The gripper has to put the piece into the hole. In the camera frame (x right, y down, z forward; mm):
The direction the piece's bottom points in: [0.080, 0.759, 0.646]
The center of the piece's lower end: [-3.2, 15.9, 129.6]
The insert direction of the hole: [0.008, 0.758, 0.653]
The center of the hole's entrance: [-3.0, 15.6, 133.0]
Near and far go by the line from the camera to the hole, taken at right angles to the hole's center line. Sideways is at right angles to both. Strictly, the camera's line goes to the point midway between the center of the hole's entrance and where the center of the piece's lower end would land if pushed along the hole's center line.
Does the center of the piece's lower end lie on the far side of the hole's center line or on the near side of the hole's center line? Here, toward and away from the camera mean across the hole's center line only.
Near side
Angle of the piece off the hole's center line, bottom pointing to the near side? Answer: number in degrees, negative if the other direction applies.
1
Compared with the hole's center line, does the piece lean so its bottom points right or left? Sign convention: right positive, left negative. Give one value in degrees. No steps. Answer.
4
